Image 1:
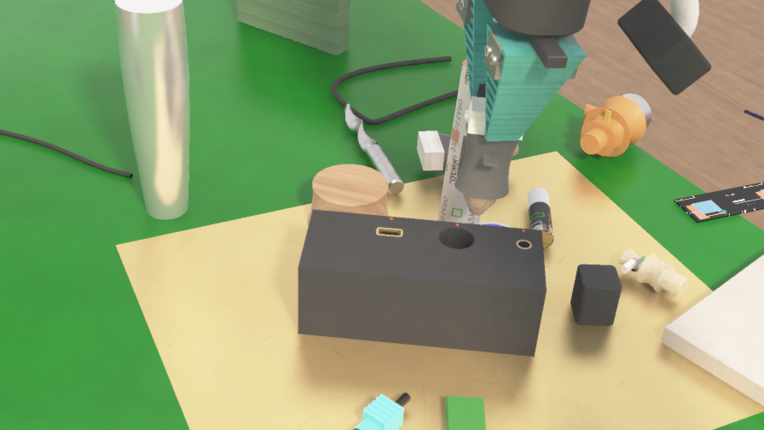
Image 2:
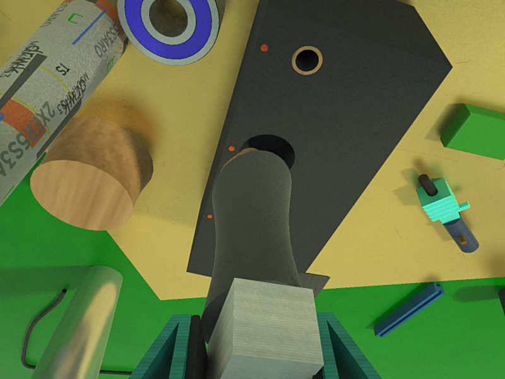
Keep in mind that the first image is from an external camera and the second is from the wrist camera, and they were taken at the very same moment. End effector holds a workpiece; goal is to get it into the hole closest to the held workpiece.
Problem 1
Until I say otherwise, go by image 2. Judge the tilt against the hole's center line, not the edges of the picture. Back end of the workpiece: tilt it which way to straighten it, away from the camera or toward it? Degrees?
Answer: Away from the camera, 3.0°
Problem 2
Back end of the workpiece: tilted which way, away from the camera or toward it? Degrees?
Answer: Toward the camera, 3.0°
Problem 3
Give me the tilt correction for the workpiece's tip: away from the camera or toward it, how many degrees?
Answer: Toward the camera, 3.0°
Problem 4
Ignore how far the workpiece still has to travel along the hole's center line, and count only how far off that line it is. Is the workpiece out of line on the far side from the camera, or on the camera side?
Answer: On the camera side, 11 mm.
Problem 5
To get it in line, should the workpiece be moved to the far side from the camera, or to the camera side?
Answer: To the far side from the camera, 11 mm.
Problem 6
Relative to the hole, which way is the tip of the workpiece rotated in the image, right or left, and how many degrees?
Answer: Left, 4.2 degrees
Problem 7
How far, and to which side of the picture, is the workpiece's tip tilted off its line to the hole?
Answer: 4.2° to the left
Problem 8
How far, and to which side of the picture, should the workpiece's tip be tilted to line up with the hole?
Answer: 4.2° to the right
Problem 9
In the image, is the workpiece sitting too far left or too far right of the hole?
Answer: Left
